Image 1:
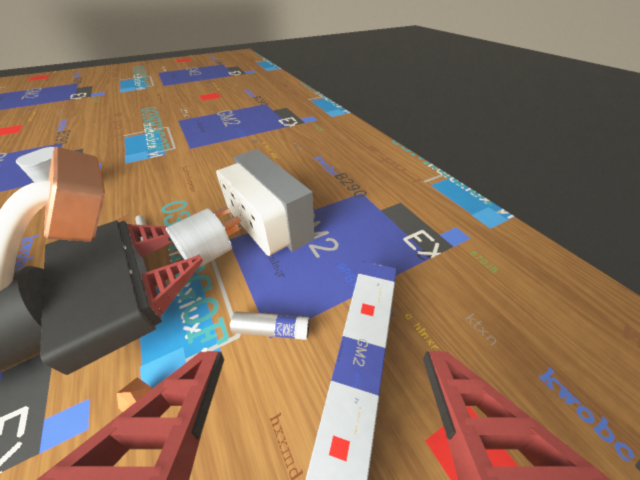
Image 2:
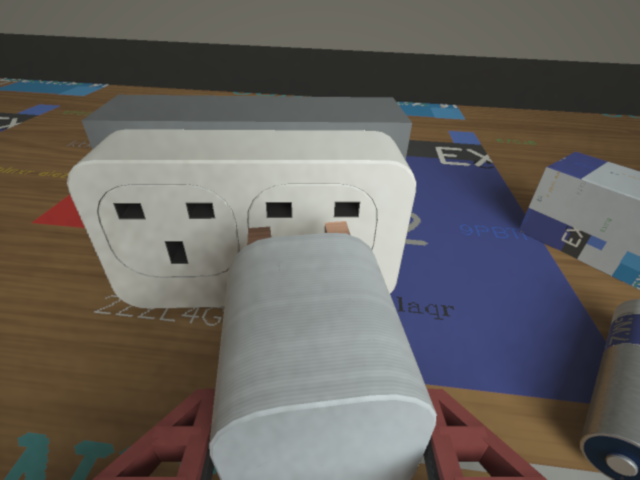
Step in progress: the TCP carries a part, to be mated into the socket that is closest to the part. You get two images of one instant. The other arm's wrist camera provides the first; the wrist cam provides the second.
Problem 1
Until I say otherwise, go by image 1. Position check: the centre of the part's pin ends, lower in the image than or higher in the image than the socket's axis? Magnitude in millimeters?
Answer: Higher, 4.4 mm
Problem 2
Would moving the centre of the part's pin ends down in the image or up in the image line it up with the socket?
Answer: Down
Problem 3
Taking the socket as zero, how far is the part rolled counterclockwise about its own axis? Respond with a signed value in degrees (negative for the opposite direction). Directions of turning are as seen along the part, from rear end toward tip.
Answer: +1
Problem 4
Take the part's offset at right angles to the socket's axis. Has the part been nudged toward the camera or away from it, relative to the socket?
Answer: Away from it
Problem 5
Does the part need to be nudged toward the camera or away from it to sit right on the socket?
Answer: Toward it
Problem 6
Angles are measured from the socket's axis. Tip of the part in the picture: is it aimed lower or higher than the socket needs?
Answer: higher
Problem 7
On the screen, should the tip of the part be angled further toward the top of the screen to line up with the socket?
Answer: No
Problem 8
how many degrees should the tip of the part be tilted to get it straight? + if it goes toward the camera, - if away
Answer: +3°
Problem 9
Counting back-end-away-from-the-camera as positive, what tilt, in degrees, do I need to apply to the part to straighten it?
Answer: 3 degrees
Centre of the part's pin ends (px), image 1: (236, 220)
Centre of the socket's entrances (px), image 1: (249, 219)
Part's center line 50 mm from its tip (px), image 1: (189, 244)
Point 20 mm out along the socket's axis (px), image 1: (232, 227)
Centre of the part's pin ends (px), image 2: (299, 254)
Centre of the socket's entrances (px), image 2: (312, 233)
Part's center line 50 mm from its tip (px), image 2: (319, 413)
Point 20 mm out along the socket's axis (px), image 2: (315, 273)
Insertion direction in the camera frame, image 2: [-0.05, -0.60, 0.80]
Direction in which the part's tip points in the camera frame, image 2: [-0.13, -0.60, 0.79]
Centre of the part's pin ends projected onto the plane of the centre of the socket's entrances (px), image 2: (298, 229)
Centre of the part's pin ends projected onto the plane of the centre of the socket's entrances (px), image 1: (247, 215)
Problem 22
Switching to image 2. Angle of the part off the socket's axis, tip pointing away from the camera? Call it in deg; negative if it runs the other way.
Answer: -1
